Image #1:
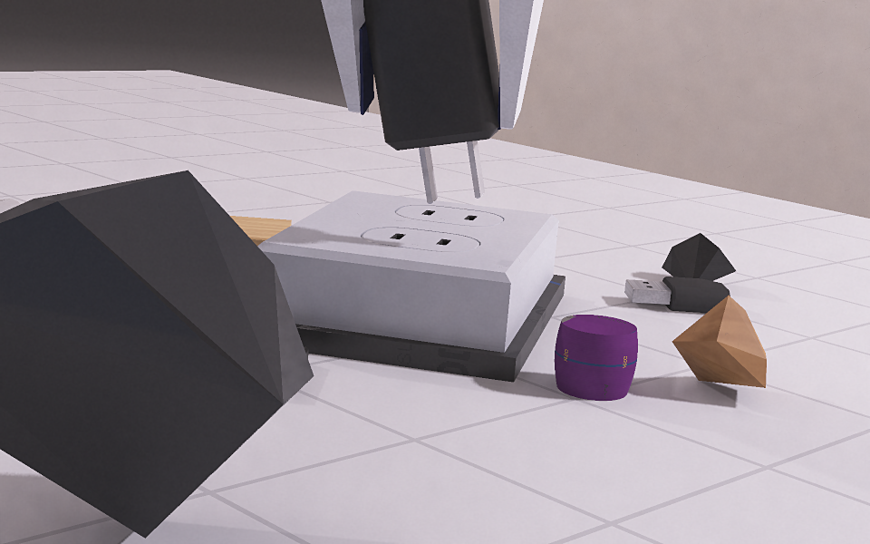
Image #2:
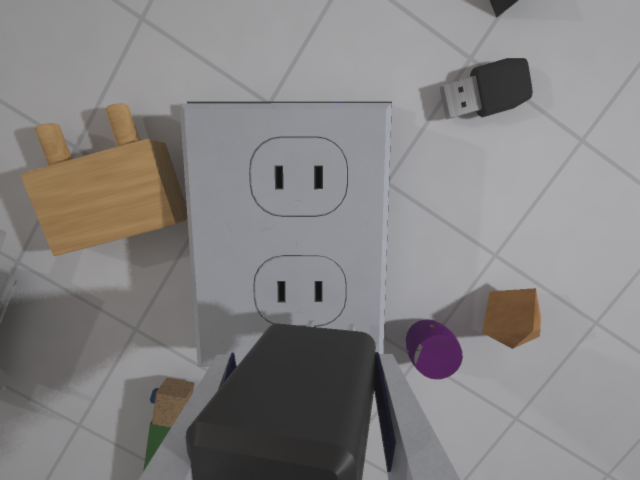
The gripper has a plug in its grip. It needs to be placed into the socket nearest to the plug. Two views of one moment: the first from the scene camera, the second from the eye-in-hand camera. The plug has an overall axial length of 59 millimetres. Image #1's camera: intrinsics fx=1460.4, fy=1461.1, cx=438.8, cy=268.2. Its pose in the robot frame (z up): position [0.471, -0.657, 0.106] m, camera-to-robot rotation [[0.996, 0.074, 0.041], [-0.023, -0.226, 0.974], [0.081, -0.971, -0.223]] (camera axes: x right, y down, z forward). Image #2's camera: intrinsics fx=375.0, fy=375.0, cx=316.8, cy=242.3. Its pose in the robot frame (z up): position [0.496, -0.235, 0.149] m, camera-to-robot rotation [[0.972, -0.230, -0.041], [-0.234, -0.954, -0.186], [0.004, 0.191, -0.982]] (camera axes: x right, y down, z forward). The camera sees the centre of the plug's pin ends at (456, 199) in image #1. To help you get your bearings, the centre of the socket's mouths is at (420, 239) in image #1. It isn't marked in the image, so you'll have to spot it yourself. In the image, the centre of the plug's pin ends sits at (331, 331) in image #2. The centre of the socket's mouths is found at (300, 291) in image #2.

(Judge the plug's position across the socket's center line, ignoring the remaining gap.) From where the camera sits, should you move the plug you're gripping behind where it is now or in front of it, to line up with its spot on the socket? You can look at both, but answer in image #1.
Behind
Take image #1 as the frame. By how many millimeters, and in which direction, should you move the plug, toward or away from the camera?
10.2 mm away from the camera
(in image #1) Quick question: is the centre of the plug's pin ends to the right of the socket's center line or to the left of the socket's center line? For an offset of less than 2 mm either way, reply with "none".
right
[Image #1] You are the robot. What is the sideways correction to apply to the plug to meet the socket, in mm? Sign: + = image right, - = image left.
-8.5 mm
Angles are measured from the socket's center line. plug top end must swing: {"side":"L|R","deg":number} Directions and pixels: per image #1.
{"side":"R","deg":13}
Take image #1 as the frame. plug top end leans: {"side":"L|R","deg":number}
{"side":"L","deg":13}
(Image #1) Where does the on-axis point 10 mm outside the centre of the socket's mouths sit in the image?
(423, 202)
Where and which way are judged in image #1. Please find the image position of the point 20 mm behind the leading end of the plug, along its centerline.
(444, 122)
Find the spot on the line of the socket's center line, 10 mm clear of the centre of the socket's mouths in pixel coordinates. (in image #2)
(298, 301)
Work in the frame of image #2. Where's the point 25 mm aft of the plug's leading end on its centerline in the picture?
(312, 376)
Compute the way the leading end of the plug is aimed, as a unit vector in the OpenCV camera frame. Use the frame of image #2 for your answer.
[0.22, -0.22, 0.95]
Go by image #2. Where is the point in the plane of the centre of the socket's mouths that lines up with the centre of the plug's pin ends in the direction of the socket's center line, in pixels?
(330, 314)
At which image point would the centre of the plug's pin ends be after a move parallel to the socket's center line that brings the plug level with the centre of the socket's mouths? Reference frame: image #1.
(452, 249)
